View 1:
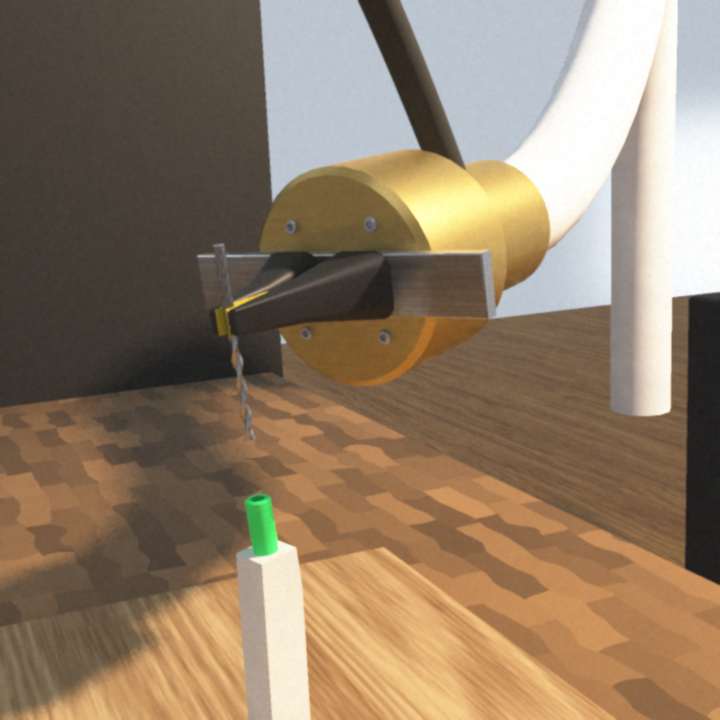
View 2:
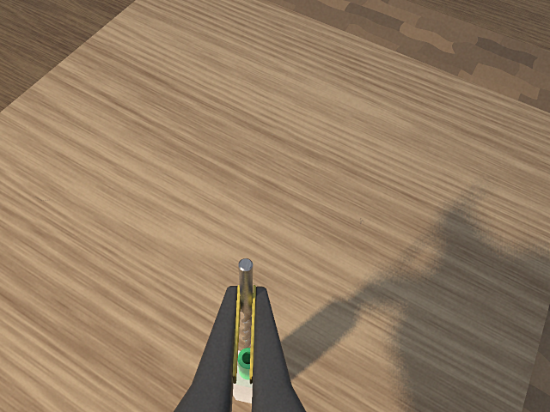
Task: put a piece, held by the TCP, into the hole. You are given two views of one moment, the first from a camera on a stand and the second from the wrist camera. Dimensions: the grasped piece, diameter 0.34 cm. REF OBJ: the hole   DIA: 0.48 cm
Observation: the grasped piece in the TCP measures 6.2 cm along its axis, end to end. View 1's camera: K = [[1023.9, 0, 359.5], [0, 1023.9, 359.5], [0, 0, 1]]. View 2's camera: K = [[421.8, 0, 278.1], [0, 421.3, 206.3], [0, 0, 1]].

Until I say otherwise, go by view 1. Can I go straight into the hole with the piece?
Not yet. Move the piece 0.5 mm left. Then push it straight in.

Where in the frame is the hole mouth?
x=257, y=498

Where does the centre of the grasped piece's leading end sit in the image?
x=249, y=439

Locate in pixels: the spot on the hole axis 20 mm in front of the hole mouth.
x=248, y=439

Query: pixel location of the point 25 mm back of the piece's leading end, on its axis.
x=237, y=362

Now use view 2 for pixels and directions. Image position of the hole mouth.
x=248, y=357

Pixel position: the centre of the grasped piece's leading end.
x=247, y=344

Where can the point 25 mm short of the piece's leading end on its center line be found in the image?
x=246, y=319

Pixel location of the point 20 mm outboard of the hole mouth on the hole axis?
x=247, y=342

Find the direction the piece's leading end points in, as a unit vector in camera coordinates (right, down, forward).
[-0.05, 0.57, 0.82]

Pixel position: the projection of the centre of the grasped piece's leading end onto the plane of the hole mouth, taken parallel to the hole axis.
x=247, y=359

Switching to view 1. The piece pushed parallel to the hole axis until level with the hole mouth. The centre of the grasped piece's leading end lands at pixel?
x=259, y=498

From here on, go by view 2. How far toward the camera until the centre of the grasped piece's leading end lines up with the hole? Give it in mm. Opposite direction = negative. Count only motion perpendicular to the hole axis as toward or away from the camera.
-0.7

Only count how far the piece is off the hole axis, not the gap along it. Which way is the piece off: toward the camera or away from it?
Toward the camera, 0.7 mm.

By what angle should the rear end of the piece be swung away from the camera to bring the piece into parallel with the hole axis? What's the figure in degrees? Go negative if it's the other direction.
0.0
